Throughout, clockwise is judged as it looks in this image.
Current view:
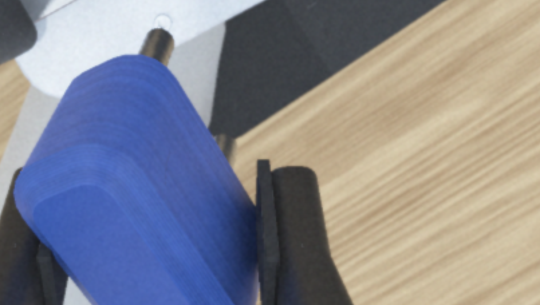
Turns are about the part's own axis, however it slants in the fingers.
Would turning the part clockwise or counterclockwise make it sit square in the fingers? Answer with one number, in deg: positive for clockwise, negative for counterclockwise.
29
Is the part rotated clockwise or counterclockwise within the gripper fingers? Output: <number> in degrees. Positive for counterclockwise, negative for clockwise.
29
